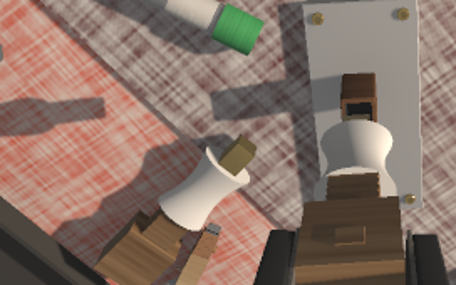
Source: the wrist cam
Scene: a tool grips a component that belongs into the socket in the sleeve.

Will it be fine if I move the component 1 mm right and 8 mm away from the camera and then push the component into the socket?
No. Swing the component's tail end 5 deg away from the camera, pivoting on its tip. Then make that move, and slide it straight in.

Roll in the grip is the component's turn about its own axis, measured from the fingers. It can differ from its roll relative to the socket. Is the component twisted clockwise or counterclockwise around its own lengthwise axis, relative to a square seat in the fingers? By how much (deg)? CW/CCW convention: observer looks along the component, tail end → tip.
counterclockwise, 6 deg

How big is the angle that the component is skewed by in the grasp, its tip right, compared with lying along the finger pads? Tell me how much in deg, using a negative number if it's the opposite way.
0

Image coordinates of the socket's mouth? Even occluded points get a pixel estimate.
(359, 114)

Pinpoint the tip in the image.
(357, 126)

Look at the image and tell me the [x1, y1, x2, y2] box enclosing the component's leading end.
[343, 114, 370, 139]

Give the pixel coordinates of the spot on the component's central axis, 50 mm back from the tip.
(354, 201)

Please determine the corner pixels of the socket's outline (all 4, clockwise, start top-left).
(344, 103), (371, 102), (373, 125), (346, 127)

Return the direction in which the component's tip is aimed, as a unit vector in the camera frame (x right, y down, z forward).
[-0.01, -0.43, 0.90]

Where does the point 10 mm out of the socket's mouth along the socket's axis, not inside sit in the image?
(358, 127)

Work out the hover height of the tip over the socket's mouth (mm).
24 mm

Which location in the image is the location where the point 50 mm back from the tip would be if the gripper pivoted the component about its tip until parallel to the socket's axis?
(354, 214)

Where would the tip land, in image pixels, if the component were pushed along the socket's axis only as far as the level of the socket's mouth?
(357, 95)

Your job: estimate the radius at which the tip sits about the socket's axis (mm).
8 mm
